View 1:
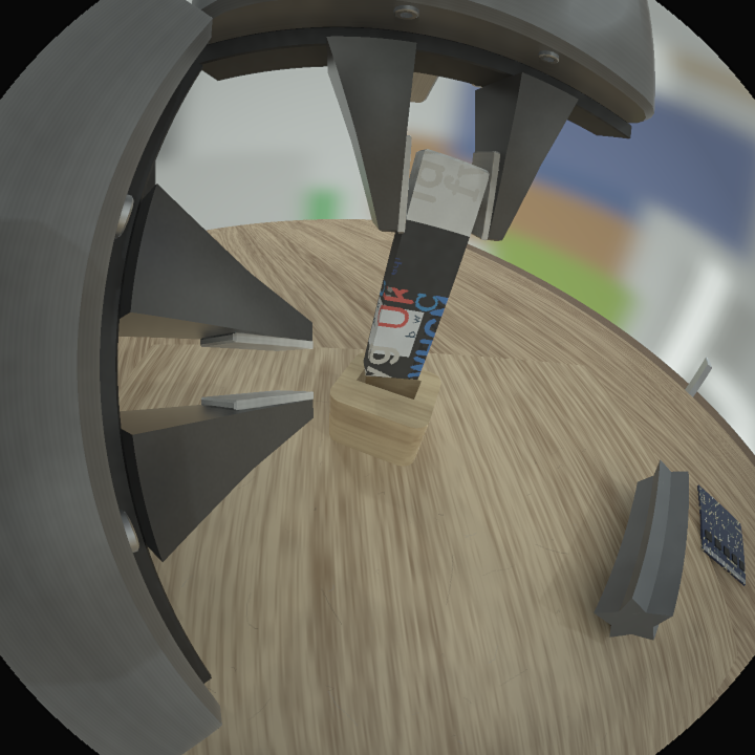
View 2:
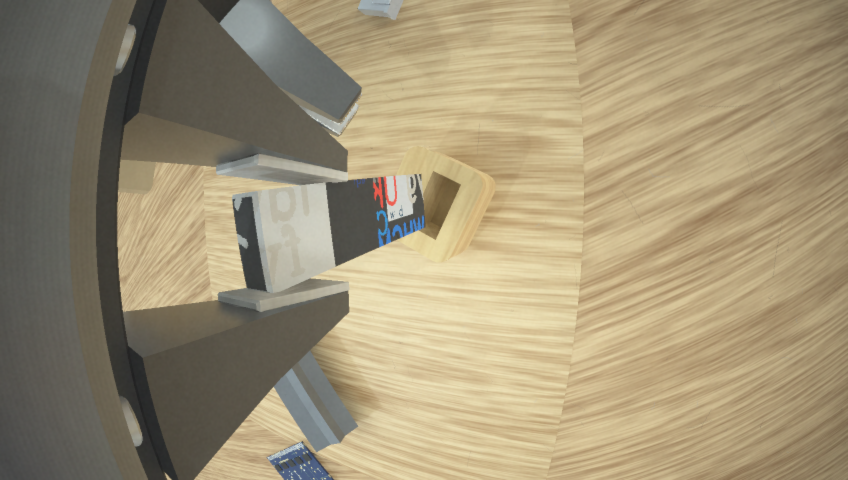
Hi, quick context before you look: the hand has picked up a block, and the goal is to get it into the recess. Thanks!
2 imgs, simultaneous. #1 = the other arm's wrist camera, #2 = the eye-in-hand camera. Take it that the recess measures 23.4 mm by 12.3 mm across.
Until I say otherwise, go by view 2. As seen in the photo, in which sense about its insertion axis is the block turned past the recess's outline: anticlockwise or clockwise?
anticlockwise
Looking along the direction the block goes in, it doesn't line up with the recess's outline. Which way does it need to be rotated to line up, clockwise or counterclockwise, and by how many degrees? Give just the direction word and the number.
clockwise 28
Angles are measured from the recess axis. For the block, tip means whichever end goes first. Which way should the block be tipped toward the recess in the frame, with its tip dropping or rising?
dropping
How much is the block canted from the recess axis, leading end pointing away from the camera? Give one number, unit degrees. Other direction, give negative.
0
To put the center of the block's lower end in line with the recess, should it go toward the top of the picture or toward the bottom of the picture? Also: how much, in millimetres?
2.1 mm down
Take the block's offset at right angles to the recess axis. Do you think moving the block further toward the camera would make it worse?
No
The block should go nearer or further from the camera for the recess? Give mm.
Nearer, 4.7 mm.
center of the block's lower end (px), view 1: (389, 372)
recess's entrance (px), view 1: (389, 380)
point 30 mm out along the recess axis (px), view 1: (403, 312)
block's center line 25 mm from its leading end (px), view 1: (408, 311)
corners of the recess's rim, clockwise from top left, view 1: (367, 363), (421, 381), (414, 399), (356, 380)
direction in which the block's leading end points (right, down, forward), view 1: [-0.22, 0.77, 0.60]
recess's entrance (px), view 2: (434, 205)
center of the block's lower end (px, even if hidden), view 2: (414, 200)
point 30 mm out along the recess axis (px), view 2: (397, 207)
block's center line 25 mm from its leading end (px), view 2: (379, 209)
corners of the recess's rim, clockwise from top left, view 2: (433, 170), (461, 184), (435, 240), (409, 225)
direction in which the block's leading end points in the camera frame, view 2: [0.40, -0.20, 0.90]
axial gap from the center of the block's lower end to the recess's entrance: 8.0 mm
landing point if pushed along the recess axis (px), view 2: (422, 200)
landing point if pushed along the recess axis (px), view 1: (386, 388)
